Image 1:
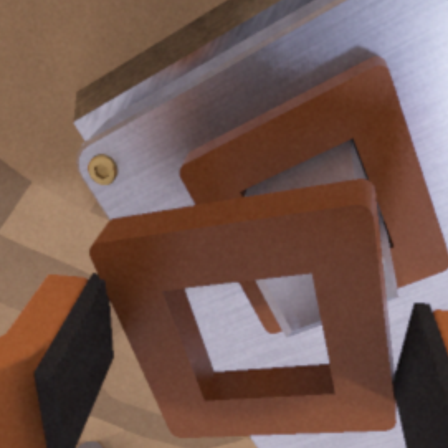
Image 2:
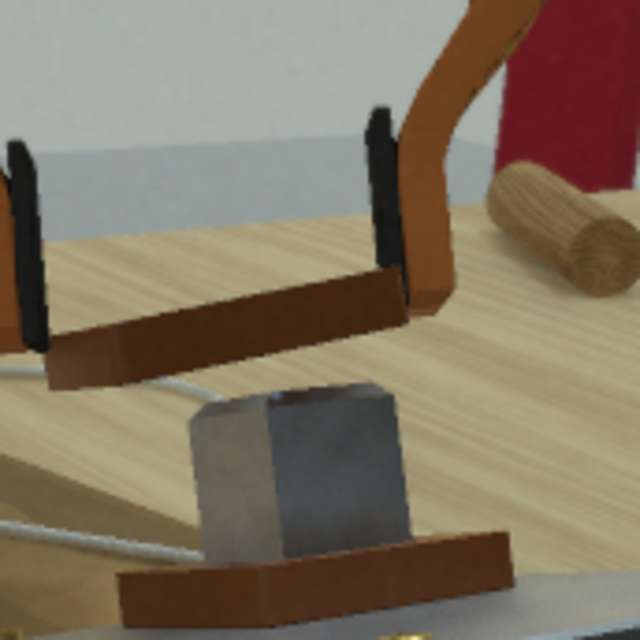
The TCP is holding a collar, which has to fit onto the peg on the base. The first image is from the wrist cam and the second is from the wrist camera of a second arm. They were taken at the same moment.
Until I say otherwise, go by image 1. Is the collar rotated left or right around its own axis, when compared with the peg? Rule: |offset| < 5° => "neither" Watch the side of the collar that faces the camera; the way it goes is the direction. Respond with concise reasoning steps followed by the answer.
Across its leading end, its midline runs from (148, 325) to (387, 302)
Matched to the peg, that would run from (160, 347) to (380, 276)
So it's rolled about 14° right
Answer: right

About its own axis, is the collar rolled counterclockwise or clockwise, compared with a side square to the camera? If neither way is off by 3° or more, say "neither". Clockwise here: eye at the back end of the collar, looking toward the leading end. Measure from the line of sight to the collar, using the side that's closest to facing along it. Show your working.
Across its leading end, its midline runs from (148, 325) to (387, 302)
Square to the camera, that would run from (141, 281) to (379, 348)
So it's rolled about 26° counterclockwise
Answer: counterclockwise

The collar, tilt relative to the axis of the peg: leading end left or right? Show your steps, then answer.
Leading end at (260, 314)
10 mm back along its center line: (248, 355)
If it were straight, that would be at (254, 351)
The difference has a component of 5.7 px left
At about 7.0 px/mm, that's 5.7 / 7.0 = 0.8 mm
Its back end leans asin(0.8 / 10) = 5° that way, so its leading end points right
Answer: right

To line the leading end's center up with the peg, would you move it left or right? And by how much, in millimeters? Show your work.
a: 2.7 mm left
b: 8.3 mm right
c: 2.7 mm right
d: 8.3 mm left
Leading end at (260, 314), peg at (317, 274)
Gap along the axis ≈ 5.0 mm
Pushed straight on, it lands at (262, 298)
Its miss has a component of 52.4 px left
Scale that way ≈ 6.35 px/mm
Offset = 52.4 / 6.35 = 8.3 mm
Answer: b

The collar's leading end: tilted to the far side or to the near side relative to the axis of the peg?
near side

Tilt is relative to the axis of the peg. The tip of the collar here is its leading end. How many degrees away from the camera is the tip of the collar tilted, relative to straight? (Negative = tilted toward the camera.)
-5°

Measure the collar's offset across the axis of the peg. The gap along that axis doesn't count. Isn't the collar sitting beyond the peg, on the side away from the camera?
Yes

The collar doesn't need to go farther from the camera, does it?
No, it doesn't.

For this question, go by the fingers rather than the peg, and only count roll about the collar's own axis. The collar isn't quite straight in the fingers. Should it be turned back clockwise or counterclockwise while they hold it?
It should be turned back clockwise, 18 degrees.

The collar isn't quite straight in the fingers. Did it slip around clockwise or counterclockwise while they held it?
It slipped around counterclockwise, 18 degrees.
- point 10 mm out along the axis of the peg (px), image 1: (316, 308)
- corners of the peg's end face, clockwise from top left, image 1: (249, 251), (347, 209), (383, 297), (291, 331)
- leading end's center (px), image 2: (221, 359)
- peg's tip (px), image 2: (287, 392)
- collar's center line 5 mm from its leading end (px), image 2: (214, 321)
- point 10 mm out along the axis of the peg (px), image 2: (278, 317)
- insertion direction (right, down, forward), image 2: [0.12, 0.99, -0.04]
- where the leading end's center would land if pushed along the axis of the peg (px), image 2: (226, 398)
